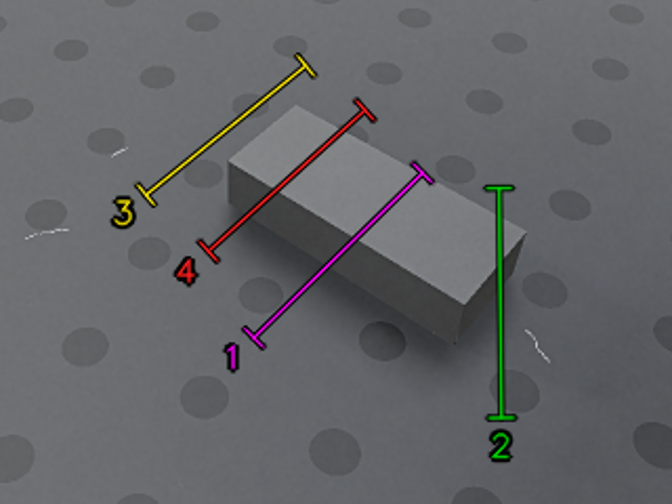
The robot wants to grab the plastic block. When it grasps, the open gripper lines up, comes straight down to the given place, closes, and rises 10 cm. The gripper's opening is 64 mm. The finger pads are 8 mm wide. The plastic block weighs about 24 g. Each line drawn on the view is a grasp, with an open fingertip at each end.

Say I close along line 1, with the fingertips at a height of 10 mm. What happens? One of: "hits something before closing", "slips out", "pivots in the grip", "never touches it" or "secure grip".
secure grip
